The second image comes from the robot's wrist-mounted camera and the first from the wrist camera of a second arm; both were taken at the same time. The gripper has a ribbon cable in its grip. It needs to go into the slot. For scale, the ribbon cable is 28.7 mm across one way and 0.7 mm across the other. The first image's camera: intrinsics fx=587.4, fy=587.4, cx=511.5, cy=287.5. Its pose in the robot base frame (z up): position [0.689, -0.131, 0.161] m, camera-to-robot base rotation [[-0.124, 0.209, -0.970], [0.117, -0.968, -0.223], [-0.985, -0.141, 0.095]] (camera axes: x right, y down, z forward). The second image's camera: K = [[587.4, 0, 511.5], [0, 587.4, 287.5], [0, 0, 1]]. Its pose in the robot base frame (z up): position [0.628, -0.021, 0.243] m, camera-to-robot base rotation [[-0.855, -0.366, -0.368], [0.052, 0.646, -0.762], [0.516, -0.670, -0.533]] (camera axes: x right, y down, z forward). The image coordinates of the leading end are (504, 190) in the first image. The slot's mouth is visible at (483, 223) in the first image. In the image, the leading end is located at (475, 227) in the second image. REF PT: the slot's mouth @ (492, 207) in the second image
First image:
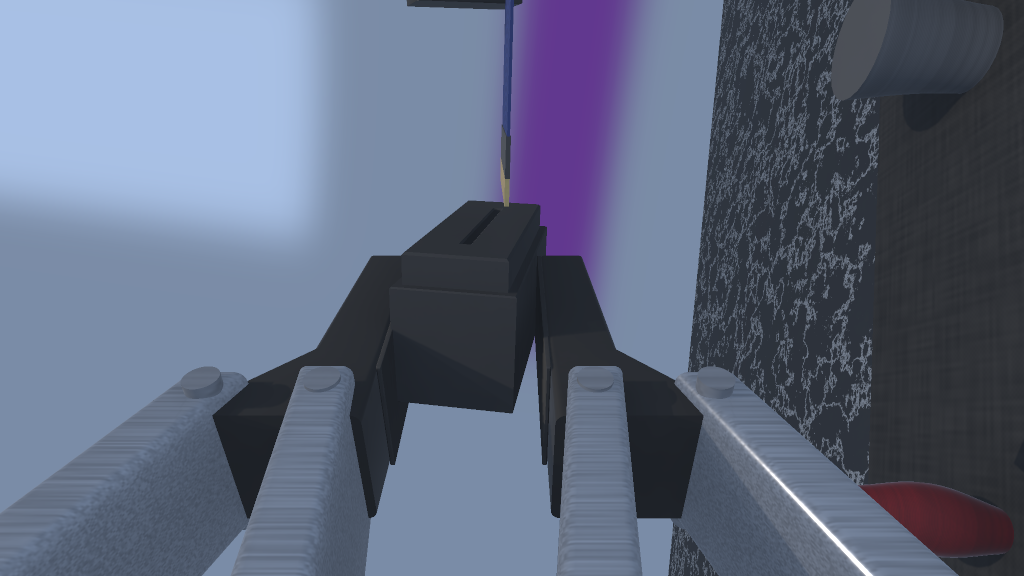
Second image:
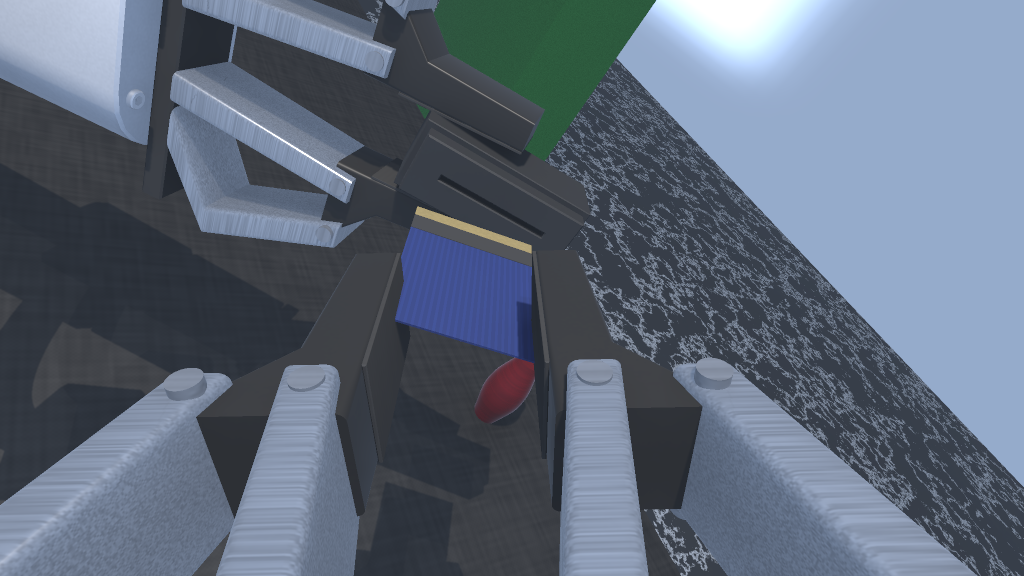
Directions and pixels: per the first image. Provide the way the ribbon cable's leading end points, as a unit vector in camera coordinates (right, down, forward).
[-0.03, 0.95, 0.32]
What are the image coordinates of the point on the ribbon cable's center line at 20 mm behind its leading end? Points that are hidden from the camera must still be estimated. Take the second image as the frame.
(469, 271)
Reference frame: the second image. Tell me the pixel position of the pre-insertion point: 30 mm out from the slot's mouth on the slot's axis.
(488, 272)
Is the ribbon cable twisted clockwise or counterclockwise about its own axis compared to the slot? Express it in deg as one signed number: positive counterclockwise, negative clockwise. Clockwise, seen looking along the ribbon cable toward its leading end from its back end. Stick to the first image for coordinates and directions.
11
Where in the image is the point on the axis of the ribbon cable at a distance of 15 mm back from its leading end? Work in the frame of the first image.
(506, 97)
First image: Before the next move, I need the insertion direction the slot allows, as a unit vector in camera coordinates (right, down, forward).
[-0.03, 0.95, 0.32]
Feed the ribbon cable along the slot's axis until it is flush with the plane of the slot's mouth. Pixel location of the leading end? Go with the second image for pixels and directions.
(476, 215)
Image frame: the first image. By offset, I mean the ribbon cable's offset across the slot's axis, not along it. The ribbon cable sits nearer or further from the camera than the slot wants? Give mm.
Nearer, 3.0 mm.
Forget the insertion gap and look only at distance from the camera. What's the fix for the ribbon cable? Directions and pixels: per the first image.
Move it away from the camera.
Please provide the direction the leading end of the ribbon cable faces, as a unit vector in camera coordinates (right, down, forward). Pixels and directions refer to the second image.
[0.01, -0.55, 0.83]
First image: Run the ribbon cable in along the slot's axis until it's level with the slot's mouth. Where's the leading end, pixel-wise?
(503, 227)
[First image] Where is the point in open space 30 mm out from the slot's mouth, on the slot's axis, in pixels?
(486, 42)
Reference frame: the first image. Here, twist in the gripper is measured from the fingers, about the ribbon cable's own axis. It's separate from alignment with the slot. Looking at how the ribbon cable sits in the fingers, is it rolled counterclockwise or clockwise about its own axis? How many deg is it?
21° clockwise
